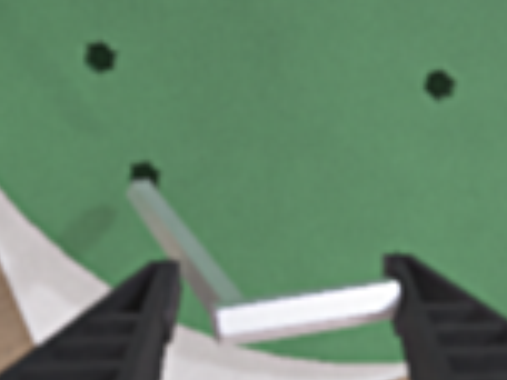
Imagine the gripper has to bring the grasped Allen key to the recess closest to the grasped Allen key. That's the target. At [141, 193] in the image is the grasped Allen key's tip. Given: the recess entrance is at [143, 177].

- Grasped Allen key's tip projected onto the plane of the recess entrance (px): [146, 187]

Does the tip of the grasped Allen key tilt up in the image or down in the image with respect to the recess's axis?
Up

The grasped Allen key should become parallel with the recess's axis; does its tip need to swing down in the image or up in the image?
Down

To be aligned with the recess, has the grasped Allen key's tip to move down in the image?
No

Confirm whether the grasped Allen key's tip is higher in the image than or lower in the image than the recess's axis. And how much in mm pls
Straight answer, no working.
1.9 mm lower

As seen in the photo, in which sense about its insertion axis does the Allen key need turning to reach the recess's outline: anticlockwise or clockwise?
anticlockwise

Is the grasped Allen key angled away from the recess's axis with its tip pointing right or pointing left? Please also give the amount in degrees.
18.9° left

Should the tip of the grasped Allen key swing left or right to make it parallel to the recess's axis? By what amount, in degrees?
18.9° right
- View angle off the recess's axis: 12.0°

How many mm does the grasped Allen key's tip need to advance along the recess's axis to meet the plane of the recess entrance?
Can't tell exactly from nearly end-on: probably 1 to 19 mm. A look from the side would settle it.
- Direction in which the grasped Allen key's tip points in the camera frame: [-0.41, -0.34, 0.85]
